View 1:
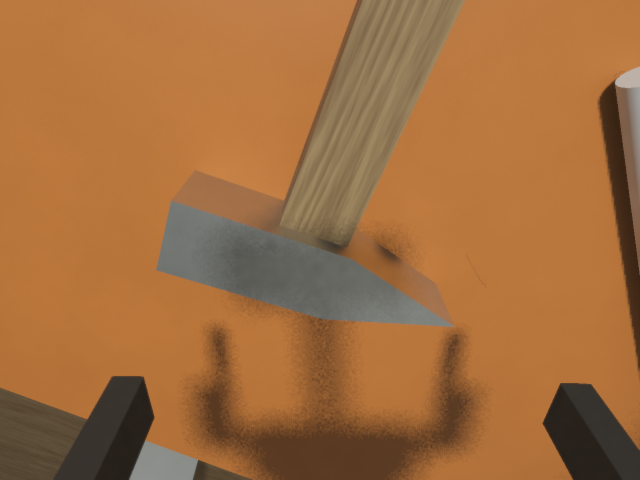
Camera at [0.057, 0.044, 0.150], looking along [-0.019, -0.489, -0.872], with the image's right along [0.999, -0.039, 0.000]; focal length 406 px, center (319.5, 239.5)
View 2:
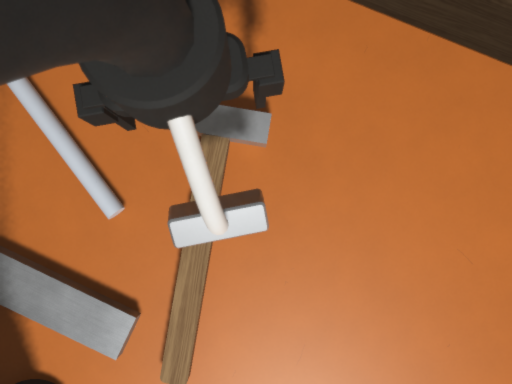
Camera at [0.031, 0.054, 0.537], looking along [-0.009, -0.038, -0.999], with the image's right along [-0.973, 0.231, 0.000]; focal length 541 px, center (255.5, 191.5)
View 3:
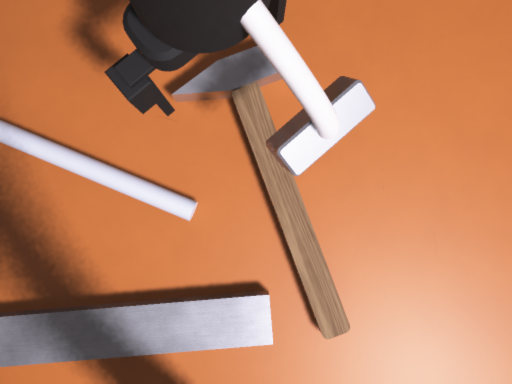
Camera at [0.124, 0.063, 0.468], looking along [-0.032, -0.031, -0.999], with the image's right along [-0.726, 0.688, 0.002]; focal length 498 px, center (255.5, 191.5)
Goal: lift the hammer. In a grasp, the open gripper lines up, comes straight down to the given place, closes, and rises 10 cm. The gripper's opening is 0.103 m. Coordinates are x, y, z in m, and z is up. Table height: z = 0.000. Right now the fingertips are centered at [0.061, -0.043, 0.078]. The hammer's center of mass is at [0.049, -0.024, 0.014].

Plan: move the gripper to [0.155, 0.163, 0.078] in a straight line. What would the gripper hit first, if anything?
Nothing
